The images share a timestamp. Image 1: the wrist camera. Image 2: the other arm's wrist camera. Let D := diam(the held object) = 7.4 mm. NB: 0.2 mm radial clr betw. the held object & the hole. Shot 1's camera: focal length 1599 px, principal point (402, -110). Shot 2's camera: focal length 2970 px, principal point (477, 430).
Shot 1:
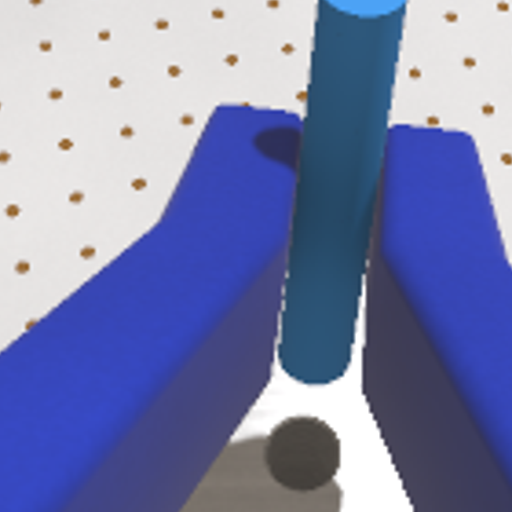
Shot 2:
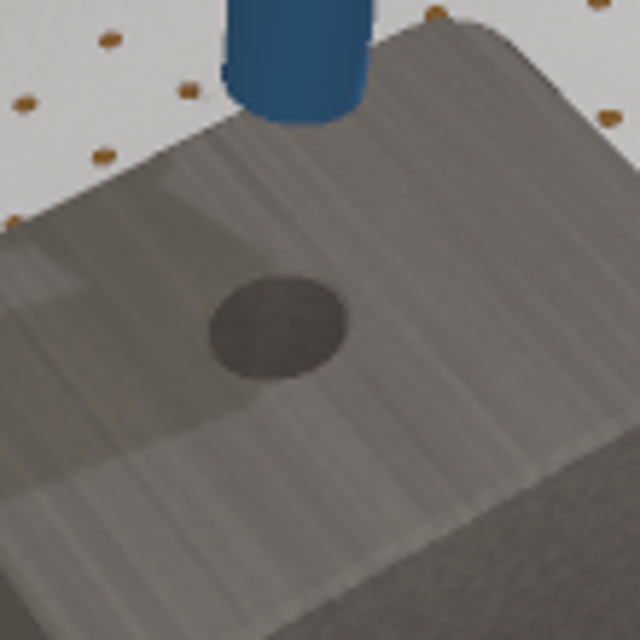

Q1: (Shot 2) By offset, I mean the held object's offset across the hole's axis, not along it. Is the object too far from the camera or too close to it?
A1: Too far from the camera, by 1.1 mm.
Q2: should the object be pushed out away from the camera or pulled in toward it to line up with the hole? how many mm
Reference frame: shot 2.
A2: pulled in toward the camera, 1.1 mm
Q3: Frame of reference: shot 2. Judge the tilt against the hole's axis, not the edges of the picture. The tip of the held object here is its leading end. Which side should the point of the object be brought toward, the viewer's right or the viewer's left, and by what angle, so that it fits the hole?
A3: The viewer's right, 12.5°
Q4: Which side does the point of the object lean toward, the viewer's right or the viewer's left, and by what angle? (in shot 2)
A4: The viewer's left, 12.5°
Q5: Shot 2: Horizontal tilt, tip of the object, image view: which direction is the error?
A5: Left
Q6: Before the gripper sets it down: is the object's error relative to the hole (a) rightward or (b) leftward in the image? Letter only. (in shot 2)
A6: a
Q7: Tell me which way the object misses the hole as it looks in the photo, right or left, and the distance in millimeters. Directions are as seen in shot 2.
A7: Right, 3.2 millimeters
